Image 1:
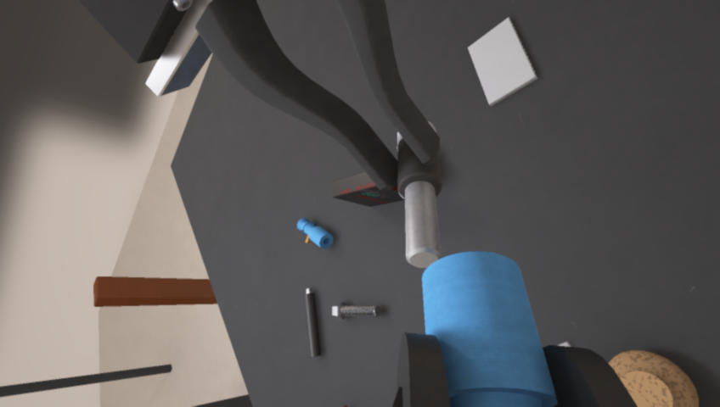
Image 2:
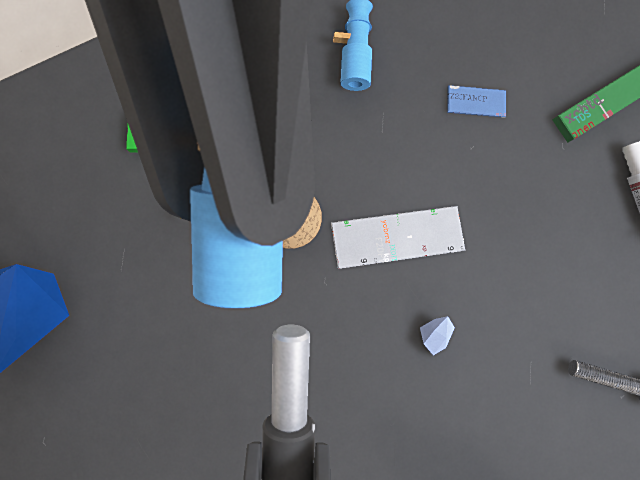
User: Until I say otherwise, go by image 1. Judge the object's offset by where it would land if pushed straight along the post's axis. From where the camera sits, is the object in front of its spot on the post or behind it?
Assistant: in front
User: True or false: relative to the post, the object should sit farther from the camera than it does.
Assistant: True
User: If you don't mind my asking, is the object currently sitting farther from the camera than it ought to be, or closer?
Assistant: closer
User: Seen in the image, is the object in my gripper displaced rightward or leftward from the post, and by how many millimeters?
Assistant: Rightward, 9 mm
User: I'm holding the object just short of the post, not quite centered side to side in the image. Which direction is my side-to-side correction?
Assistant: Leftward.
